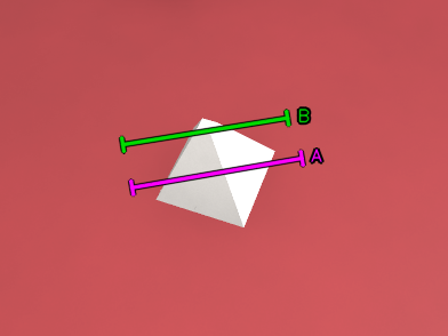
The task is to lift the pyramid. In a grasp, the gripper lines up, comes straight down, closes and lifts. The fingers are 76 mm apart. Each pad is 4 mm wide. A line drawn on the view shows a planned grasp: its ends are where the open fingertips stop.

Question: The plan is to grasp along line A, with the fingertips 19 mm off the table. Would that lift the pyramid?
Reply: No
